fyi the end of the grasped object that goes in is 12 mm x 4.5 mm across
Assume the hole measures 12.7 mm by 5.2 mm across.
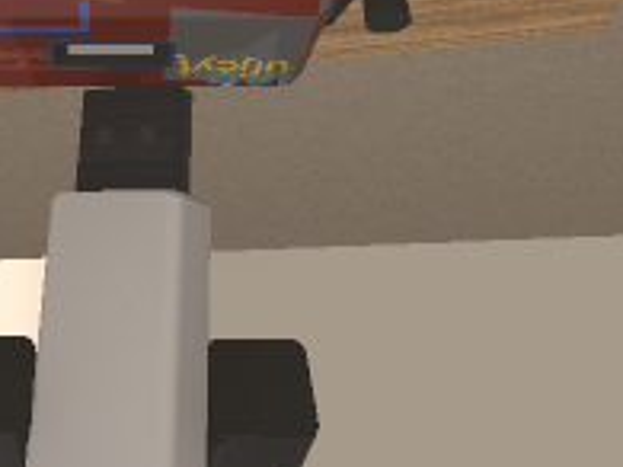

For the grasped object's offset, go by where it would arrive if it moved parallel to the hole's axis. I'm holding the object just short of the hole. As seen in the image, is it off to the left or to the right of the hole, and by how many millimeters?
To the right, 3.0 mm
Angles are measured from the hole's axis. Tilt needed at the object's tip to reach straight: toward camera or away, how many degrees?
Away, 8°
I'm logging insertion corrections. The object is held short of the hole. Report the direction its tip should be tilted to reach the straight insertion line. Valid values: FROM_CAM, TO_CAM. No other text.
FROM_CAM
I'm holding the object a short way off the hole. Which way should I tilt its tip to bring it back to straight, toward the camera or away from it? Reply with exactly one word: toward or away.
away
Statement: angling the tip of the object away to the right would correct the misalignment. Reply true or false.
false
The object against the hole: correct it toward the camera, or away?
toward the camera
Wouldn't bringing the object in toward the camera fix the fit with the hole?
Yes
